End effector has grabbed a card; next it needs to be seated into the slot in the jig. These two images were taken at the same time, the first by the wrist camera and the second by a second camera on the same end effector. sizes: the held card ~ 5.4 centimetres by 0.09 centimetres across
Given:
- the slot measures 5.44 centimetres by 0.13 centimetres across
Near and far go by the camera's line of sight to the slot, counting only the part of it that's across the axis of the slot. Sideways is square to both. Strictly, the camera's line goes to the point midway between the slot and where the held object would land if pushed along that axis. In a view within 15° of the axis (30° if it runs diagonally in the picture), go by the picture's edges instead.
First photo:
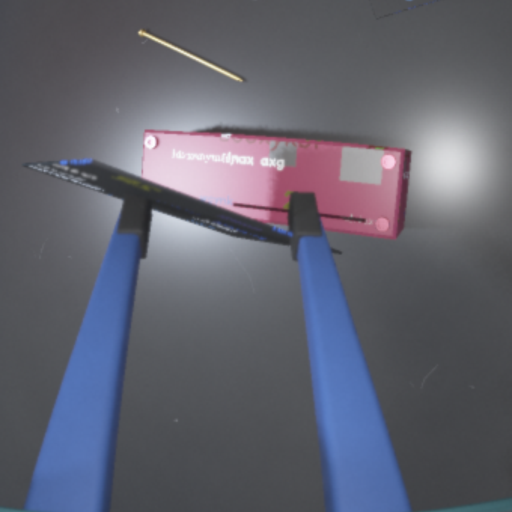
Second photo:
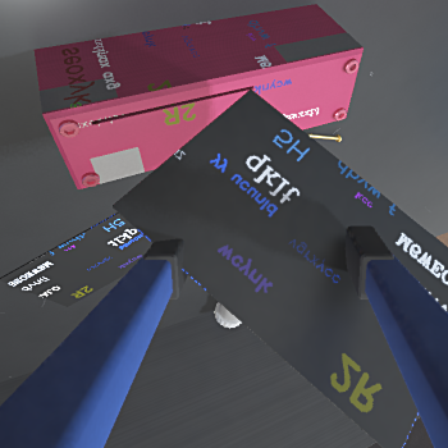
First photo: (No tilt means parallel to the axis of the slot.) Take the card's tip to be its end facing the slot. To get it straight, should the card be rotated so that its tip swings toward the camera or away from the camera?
Away from the camera
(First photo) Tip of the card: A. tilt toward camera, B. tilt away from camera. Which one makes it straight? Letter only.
B
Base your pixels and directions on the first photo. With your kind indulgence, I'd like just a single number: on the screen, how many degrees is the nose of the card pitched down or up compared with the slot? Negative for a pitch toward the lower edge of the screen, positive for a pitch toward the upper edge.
-29°
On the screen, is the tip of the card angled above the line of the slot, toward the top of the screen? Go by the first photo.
No
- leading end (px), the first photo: (282, 243)
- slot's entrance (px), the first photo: (297, 212)
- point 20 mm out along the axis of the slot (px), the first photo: (281, 217)
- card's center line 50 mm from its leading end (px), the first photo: (162, 202)
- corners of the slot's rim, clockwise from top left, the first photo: (235, 203), (363, 218), (363, 222), (235, 206)
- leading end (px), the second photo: (189, 140)
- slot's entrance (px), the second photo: (177, 104)
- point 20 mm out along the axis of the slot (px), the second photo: (195, 143)
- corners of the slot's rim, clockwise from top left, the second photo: (94, 121), (250, 86), (250, 89), (95, 124)
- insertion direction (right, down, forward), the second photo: [-0.41, -0.70, 0.59]
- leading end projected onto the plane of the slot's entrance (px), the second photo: (164, 85)
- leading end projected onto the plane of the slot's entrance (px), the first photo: (303, 233)
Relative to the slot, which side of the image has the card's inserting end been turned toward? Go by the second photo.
Left
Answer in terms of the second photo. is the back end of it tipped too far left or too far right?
right
